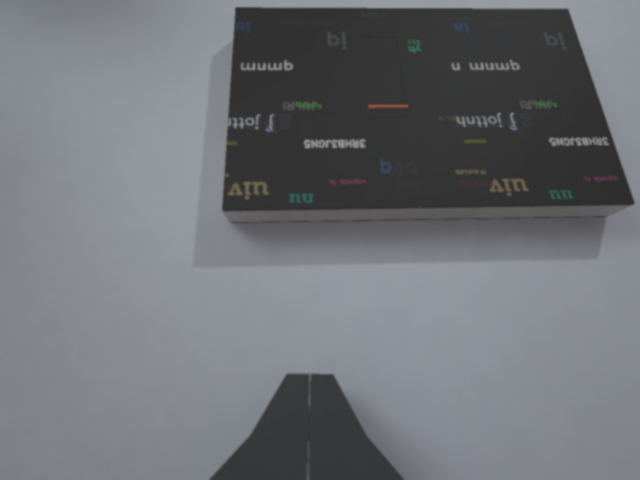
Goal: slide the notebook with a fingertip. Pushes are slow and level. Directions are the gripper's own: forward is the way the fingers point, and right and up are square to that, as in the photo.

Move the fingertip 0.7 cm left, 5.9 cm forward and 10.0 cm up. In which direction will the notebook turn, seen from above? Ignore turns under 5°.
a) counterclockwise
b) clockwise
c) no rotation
b
